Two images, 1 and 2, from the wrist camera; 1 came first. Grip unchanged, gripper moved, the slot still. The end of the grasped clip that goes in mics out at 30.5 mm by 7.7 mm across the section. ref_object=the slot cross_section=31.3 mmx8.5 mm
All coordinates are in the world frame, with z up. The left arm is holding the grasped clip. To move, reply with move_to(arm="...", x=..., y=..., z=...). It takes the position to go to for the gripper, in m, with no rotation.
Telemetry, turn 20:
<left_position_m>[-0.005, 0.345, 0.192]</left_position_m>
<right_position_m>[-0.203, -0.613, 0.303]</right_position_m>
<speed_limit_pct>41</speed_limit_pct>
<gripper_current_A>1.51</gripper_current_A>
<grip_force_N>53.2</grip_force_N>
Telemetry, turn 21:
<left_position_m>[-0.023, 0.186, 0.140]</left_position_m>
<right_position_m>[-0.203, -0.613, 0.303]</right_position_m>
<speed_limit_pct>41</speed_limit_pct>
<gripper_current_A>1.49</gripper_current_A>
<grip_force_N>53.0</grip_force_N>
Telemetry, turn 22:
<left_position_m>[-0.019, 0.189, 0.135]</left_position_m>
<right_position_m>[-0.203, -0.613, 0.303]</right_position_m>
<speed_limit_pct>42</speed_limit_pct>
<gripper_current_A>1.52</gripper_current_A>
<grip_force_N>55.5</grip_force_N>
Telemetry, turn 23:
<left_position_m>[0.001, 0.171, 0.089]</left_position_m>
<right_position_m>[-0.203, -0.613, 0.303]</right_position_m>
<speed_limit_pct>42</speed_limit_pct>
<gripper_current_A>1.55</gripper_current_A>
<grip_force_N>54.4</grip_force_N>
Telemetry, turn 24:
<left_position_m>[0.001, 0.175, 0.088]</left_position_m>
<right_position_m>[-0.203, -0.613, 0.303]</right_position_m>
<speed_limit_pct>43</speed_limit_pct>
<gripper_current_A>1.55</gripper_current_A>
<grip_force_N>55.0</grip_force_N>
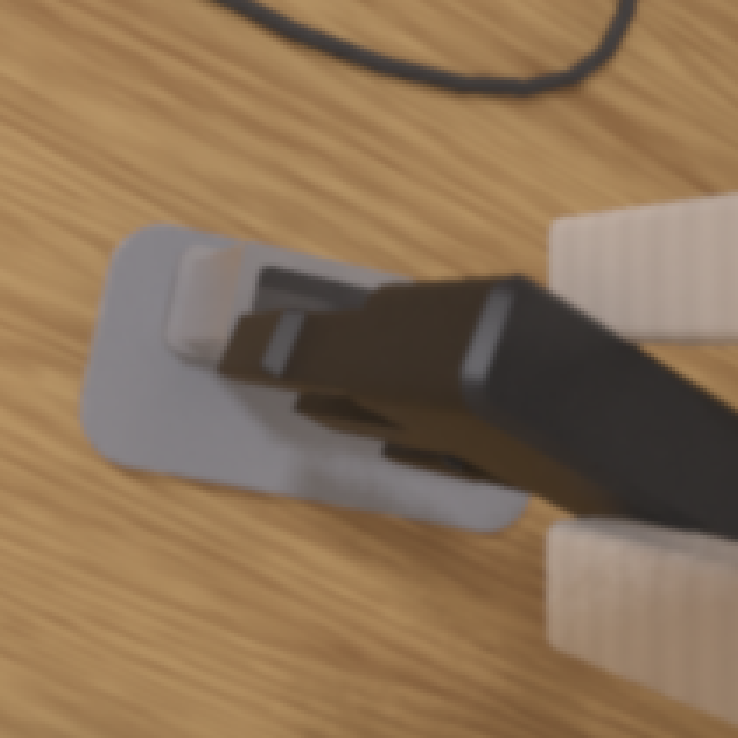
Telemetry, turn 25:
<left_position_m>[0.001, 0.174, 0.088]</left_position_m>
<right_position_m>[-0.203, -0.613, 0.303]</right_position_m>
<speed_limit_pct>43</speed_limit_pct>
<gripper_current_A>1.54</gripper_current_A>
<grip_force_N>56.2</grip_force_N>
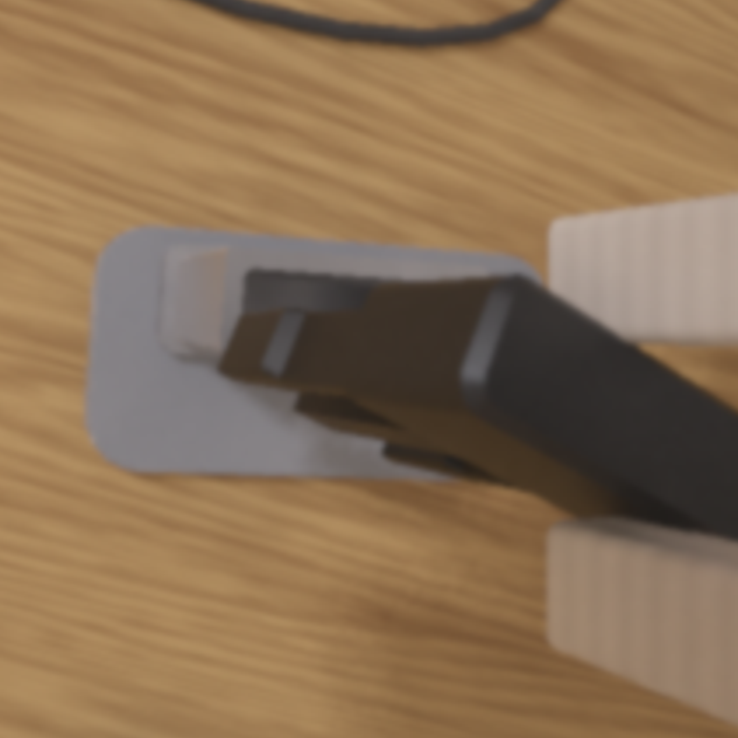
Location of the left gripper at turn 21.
[-0.023, 0.186, 0.140]
